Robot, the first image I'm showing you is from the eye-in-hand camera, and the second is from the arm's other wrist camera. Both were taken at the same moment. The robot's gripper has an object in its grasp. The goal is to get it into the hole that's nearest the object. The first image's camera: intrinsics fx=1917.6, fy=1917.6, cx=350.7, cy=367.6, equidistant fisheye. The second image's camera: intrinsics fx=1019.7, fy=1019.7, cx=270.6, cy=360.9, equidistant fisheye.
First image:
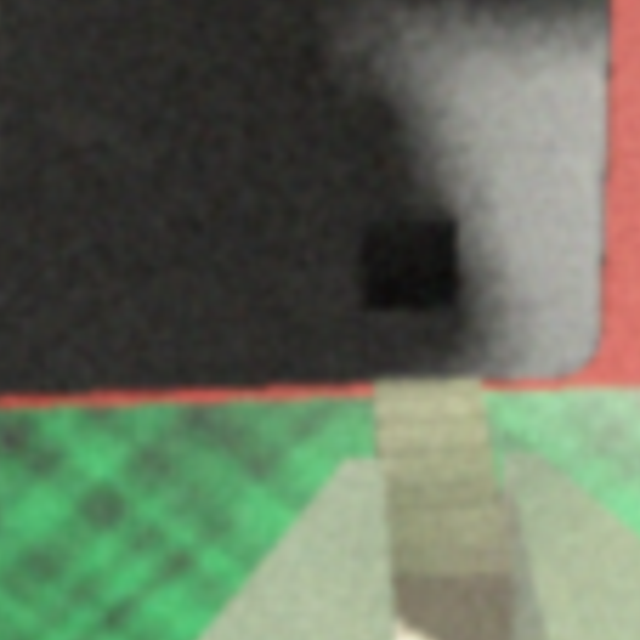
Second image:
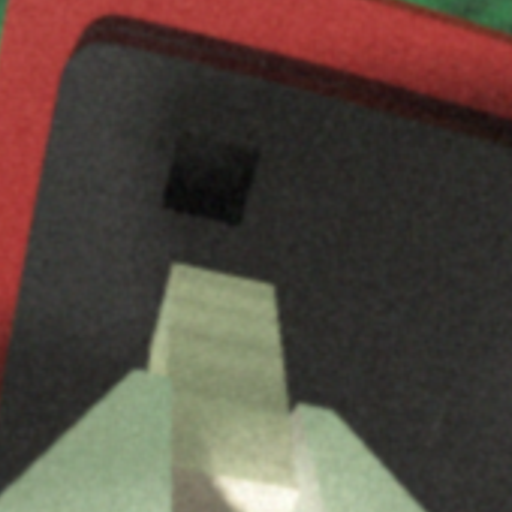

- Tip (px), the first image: (427, 428)
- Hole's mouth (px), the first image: (409, 267)
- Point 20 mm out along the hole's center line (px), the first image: (419, 358)
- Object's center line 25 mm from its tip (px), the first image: (445, 590)
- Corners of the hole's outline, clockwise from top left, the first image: (359, 225), (457, 222), (457, 309), (361, 313)
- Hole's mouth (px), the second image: (210, 181)
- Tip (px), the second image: (211, 318)
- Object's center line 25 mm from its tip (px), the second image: (213, 488)
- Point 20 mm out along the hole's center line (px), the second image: (210, 251)
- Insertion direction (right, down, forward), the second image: [-0.06, -0.52, 0.85]
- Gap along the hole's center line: 33.7 mm
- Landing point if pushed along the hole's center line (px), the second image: (209, 183)
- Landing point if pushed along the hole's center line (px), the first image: (409, 265)

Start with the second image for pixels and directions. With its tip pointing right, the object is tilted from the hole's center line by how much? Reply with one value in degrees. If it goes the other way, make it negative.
0
